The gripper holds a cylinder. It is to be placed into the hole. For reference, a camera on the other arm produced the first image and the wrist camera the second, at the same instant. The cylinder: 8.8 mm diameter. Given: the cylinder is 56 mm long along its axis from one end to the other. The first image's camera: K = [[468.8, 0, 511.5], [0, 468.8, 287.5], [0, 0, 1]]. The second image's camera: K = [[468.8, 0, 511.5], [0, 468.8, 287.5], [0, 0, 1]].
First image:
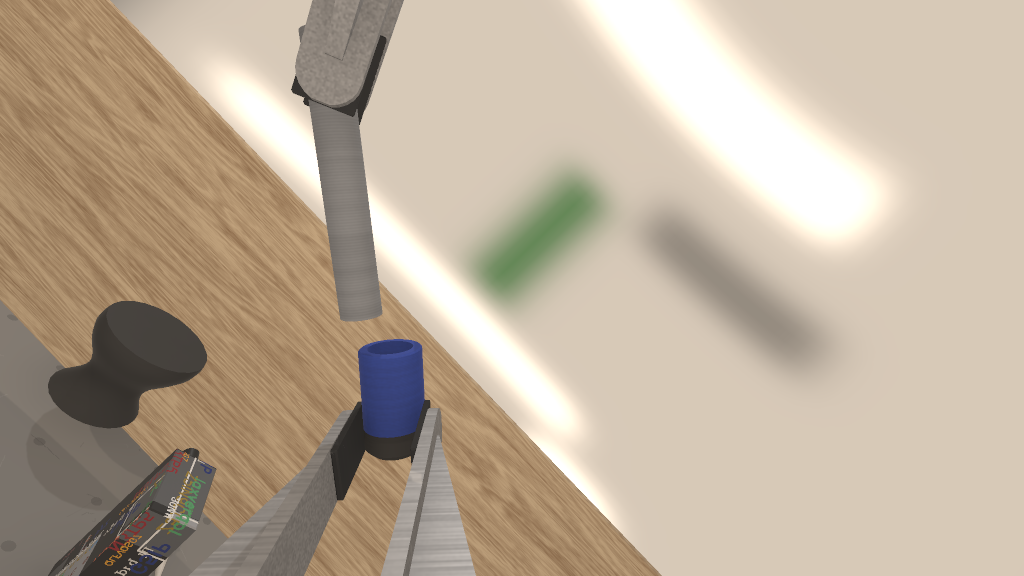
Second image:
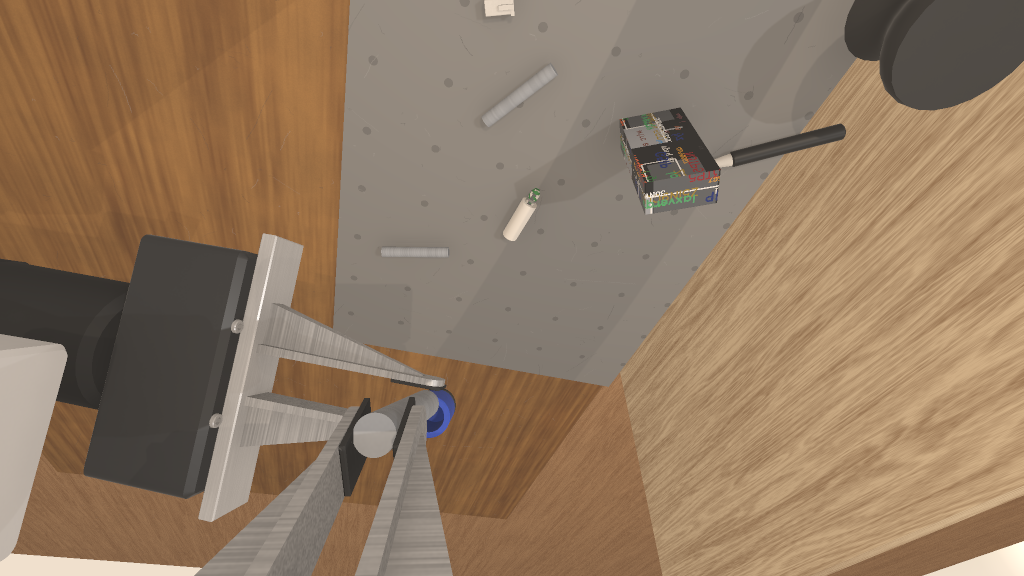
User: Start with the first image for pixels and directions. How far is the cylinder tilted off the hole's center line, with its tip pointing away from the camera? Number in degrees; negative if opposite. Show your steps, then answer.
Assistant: If it were straight, the cylinder would be seen about 78° from end-on
It's seen about 76° from end-on
Its back end leans 78 - 76 = 2° closer to the camera, so its tip points farther from the camera
=> 2

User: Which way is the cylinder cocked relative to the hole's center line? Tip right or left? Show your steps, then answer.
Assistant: Tip at (361,315)
30 mm back along its center line: (342,172)
If it were straight, that would be at (351,172)
The difference has a component of 8.9 px left
At about 5.22 px/mm, that's 8.9 / 5.22 = 1.7 mm
Its back end leans asin(1.7 / 30) = 3° that way, so its tip points right
=> right

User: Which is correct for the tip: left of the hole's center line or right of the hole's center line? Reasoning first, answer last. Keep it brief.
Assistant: Tip at (361,315), hole at (390,347)
Gap along the axis ≈ 7.6 mm
Pushed straight in, it lands at (364,349)
Its miss has a component of 26.4 px left
Scale that way ≈ 4.76 px/mm
Offset = 26.4 / 4.76 = 5.5 mm
=> left
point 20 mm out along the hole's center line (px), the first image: (384,257)
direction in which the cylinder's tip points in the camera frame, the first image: [0.06, 0.98, 0.21]
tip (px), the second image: (425,404)
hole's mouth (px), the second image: (429,417)
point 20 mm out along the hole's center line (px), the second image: (419,430)
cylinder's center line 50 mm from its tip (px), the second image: (382,430)
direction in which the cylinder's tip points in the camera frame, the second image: [0.00, 0.13, 0.99]
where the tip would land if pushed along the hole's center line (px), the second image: (428,400)

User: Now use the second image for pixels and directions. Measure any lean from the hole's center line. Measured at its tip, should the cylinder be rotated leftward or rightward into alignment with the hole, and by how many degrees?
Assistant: Leftward, 2°

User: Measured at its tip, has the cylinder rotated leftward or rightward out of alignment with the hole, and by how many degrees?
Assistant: Rightward, 2°

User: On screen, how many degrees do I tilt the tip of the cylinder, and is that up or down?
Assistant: 3°, up

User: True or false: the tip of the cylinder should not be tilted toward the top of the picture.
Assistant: False
